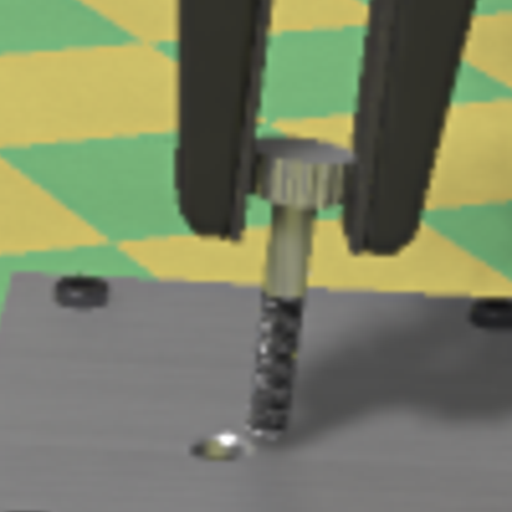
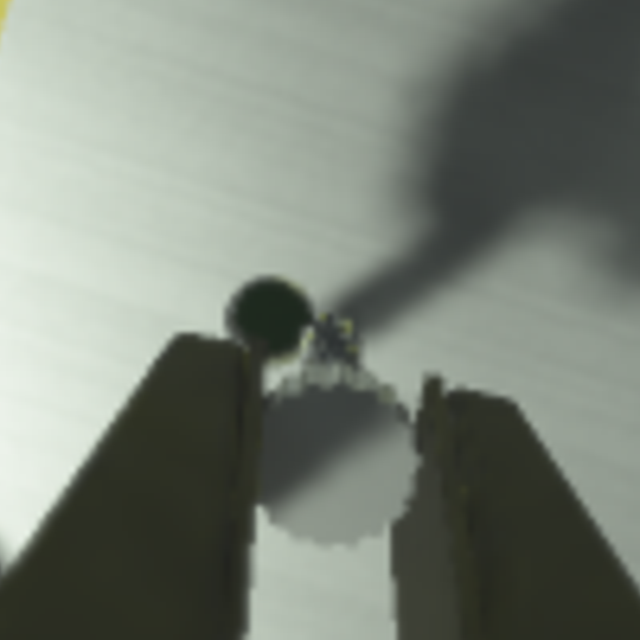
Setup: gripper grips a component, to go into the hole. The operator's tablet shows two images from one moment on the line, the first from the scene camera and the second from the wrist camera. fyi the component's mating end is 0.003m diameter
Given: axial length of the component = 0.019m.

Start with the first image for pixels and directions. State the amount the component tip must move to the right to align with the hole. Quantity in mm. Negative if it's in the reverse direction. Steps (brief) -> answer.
Tip at (265,429), hole at (218,447)
Gap along the axis ≈ 1.3 mm
Pushed straight in, it lands at (265,448)
Its miss has a component of 46.1 px to the right
Scale that way ≈ 15.11 px/mm
Offset = 46.1 / 15.11 = 3.1 mm
Final answer: -3.1
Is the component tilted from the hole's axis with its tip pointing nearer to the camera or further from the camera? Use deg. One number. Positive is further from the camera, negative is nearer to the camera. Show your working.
Tip at (265,429)
10 mm back along its center line: (284,285)
If it were straight, that would be at (272,286)
The difference has a component of 2.8 px further from the camera
At about 5.01 px/mm, that's 2.8 / 5.01 = 0.6 mm
Its tail end leans asin(0.6 / 10) = 3° that way, so its tip points nearer to the camera
Final answer: -3
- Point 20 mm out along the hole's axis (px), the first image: (231,157)
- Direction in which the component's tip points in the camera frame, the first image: [-0.13, 0.93, 0.33]
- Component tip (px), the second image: (330,341)
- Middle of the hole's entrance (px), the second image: (271,321)
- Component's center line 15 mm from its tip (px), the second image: (332,435)
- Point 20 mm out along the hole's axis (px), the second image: (219,460)
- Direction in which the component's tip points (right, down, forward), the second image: [0.00, -0.16, 0.99]
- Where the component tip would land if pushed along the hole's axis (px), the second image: (333,333)
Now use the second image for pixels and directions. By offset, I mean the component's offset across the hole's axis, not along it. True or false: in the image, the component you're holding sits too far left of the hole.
False
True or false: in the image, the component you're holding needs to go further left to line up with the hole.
True
